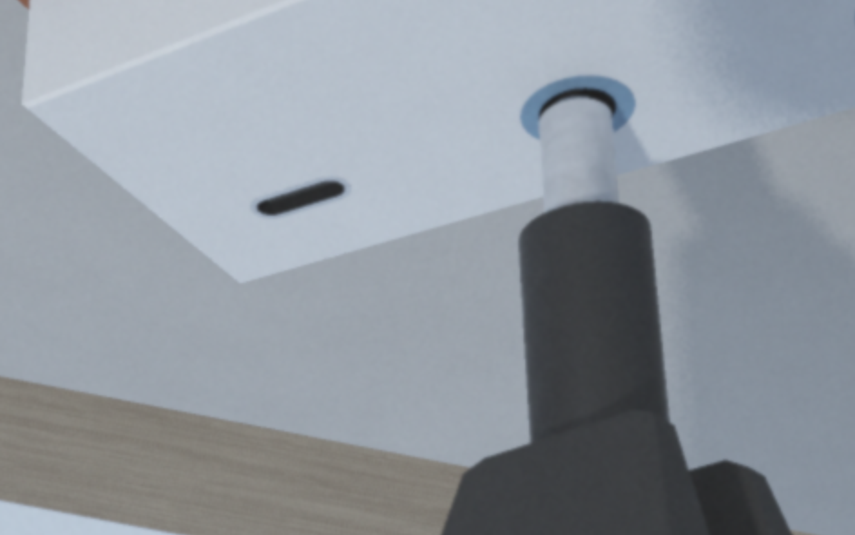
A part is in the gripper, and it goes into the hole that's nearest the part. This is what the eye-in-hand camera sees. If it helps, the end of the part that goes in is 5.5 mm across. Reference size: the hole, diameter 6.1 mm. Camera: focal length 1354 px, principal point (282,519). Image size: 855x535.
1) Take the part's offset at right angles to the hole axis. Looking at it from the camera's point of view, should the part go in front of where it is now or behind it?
behind
